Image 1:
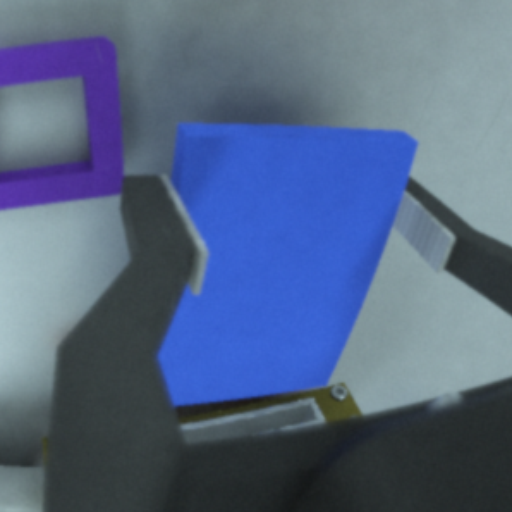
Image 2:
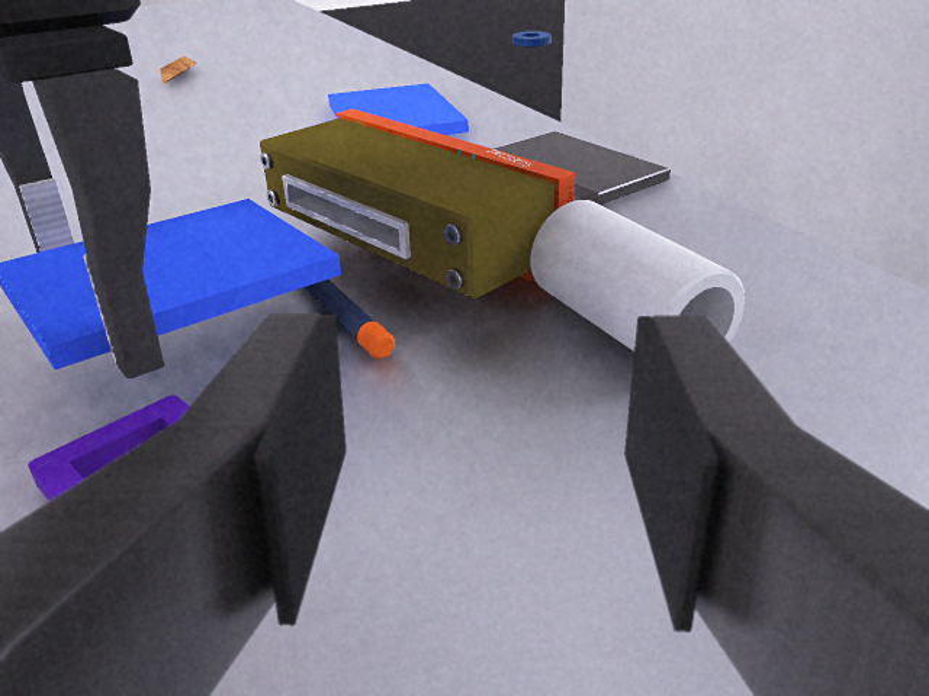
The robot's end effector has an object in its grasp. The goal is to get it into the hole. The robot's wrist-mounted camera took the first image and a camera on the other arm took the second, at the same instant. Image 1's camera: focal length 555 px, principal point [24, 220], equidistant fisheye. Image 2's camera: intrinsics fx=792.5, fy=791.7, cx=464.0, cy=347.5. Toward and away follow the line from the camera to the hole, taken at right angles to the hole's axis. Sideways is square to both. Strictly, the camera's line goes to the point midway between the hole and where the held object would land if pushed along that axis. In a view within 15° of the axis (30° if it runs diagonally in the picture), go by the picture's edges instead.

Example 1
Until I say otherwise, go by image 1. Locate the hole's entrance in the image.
[229, 430]
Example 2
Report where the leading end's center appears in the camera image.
[236, 390]
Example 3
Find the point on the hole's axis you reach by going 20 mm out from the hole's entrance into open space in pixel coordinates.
[238, 387]
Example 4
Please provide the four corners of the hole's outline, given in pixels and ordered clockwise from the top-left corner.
[134, 438], [309, 403], [317, 418], [138, 455]
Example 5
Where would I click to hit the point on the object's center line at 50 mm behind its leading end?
[283, 243]
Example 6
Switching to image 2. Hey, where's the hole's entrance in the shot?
[339, 215]
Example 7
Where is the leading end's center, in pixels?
[291, 233]
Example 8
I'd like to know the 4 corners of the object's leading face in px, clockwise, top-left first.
[249, 198], [339, 254], [341, 274], [252, 215]
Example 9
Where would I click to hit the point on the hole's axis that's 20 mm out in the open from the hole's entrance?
[287, 234]
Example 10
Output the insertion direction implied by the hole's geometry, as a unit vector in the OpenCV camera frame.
[0.71, -0.40, 0.58]
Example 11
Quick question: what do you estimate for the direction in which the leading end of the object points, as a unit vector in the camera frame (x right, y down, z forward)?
[0.78, -0.34, 0.52]
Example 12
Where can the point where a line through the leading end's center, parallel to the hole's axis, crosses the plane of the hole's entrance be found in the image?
[339, 215]
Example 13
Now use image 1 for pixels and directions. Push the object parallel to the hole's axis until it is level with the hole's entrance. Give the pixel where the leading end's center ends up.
[228, 429]
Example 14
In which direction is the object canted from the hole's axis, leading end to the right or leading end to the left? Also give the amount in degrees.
Left, 6°
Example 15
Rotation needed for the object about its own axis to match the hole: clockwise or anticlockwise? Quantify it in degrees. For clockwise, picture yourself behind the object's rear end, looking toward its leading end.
0°
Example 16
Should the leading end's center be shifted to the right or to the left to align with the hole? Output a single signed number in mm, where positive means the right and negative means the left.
0
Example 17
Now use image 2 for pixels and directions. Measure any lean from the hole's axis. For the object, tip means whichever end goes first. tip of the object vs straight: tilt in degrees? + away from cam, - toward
-5°
